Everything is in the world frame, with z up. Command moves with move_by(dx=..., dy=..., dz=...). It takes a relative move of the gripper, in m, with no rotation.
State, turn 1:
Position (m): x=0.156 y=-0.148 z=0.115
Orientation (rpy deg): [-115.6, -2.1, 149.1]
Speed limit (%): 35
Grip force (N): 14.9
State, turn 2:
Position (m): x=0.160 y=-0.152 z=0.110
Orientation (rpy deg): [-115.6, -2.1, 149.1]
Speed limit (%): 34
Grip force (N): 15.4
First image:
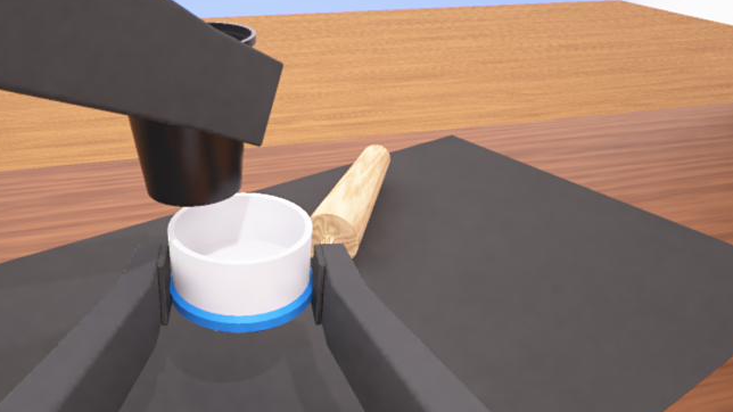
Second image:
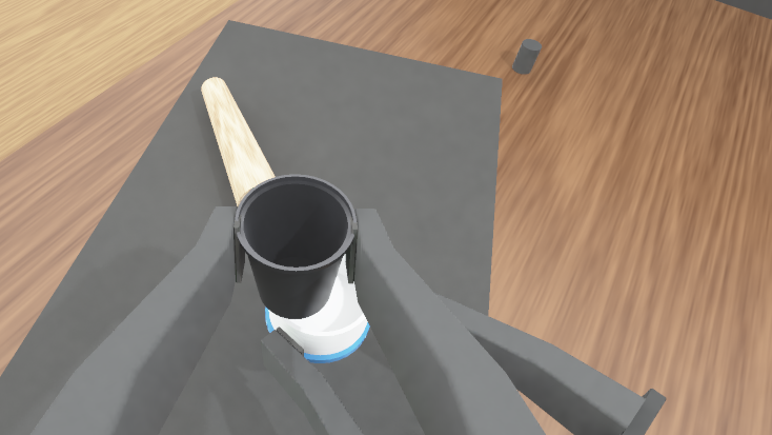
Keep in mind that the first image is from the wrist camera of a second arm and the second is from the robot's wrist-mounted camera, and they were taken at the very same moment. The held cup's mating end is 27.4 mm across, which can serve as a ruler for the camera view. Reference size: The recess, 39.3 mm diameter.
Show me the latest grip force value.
15.4 N

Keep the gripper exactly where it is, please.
move_by(dx=0.000, dy=0.000, dz=0.000)

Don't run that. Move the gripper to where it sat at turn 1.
move_by(dx=-0.004, dy=0.004, dz=0.005)
